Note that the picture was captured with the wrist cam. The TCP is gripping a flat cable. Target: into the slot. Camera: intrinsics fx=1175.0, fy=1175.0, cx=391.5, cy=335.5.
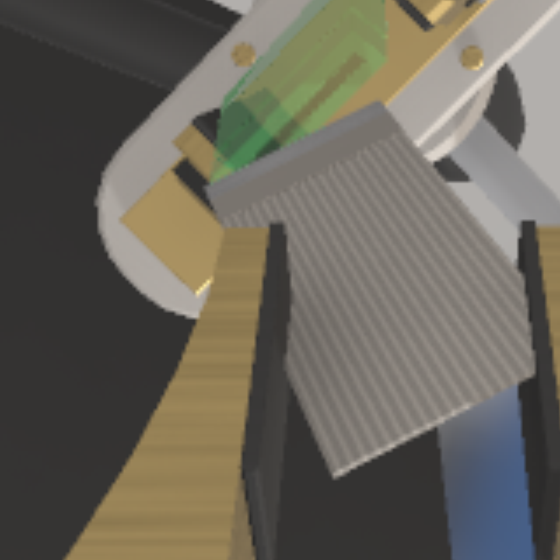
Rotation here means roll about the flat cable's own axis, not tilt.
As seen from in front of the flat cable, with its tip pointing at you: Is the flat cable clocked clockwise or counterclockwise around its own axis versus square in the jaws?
Clockwise
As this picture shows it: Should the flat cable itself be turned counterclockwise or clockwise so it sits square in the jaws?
Clockwise
